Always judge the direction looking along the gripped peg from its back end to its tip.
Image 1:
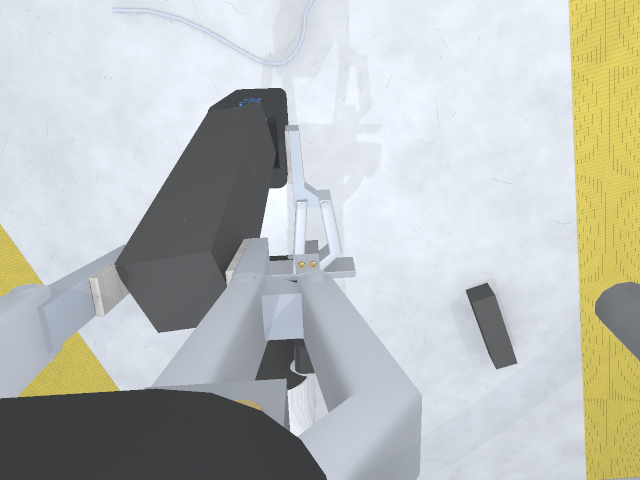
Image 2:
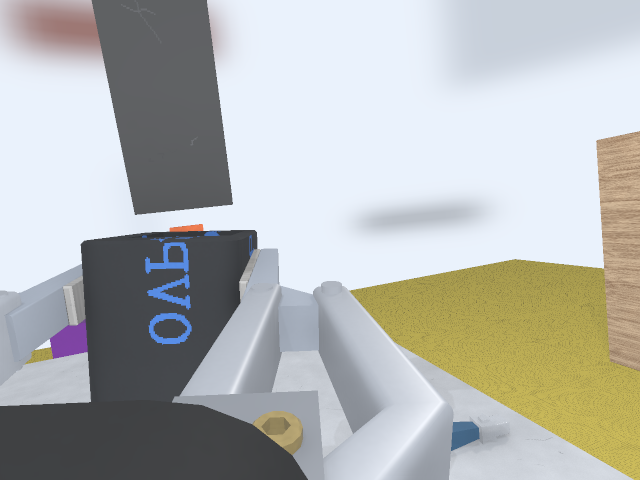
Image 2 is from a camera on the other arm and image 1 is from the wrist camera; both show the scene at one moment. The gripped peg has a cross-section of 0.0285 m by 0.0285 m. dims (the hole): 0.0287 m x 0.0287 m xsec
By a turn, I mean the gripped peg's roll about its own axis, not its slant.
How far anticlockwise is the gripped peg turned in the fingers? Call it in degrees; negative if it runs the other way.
10
